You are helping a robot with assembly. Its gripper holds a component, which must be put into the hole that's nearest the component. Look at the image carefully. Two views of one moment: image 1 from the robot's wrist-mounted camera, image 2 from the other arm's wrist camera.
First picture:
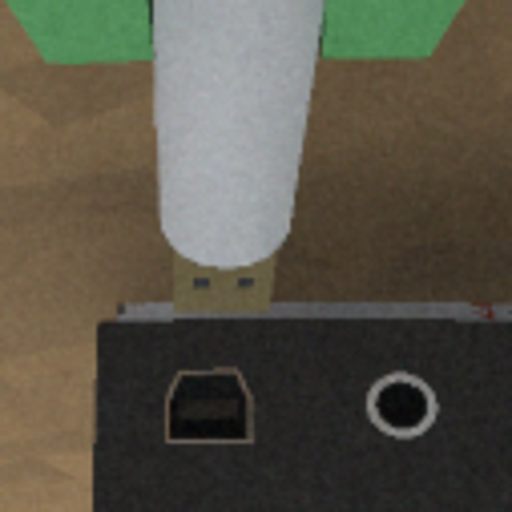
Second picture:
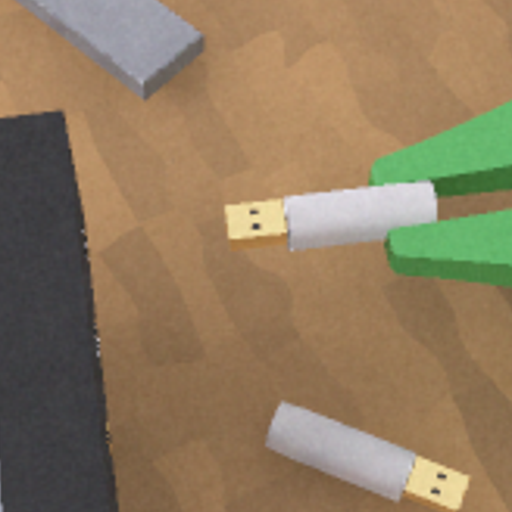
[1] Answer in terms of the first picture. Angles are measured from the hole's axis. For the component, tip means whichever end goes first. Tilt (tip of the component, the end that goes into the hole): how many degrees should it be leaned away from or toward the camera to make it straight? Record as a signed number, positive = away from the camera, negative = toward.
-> -2°

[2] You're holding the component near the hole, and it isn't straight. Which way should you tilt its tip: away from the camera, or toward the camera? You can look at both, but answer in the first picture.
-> toward

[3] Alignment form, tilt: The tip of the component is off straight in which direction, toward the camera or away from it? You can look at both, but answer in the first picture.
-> The tip is off straight by 2° away from the camera.

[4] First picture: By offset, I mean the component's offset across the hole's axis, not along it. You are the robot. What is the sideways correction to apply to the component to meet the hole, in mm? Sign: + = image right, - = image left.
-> -2 mm

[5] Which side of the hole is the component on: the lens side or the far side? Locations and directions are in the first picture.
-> the lens side

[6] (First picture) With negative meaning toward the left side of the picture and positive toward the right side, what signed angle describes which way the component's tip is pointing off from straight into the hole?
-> -2°

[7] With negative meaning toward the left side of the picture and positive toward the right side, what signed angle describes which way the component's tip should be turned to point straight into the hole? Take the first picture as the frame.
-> +2°
